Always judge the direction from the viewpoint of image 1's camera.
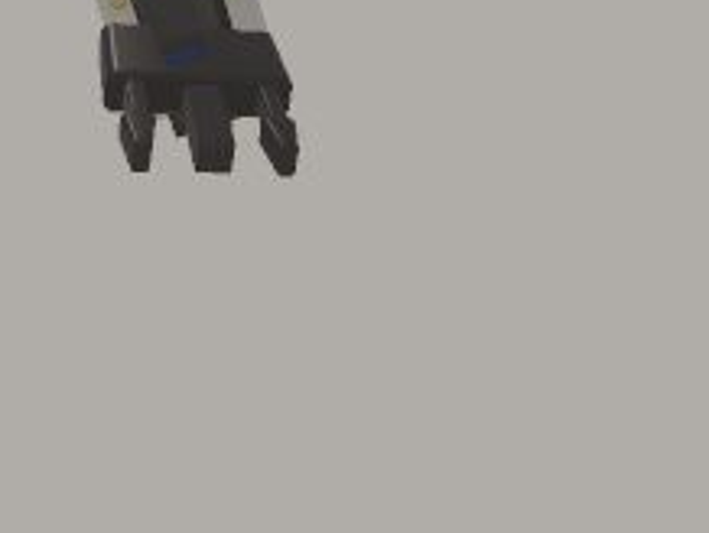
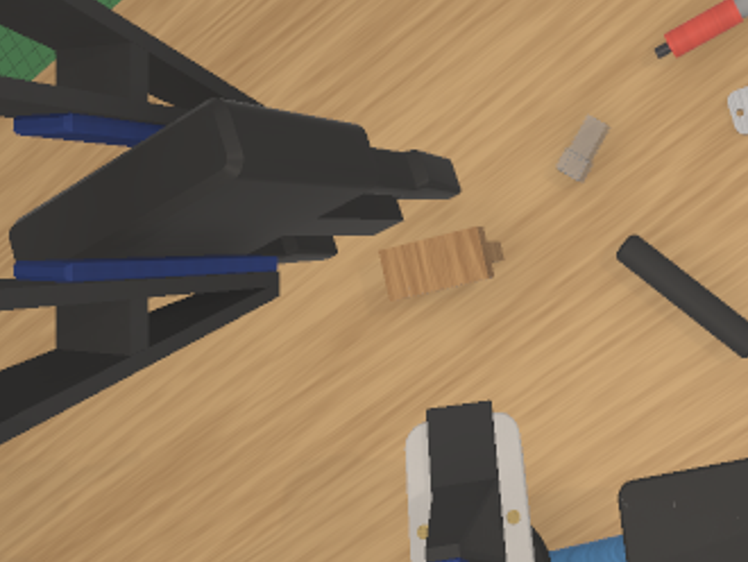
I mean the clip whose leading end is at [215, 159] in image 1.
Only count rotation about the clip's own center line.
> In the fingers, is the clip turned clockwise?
yes
